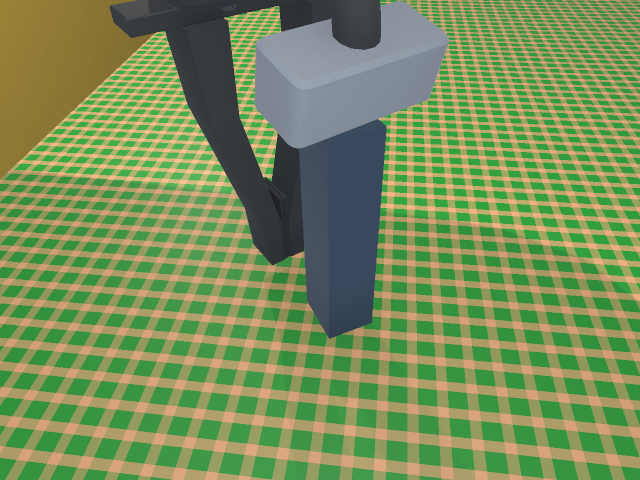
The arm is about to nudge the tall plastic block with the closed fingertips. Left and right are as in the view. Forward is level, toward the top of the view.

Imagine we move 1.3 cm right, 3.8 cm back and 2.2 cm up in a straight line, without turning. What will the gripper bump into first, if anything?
The tall plastic block
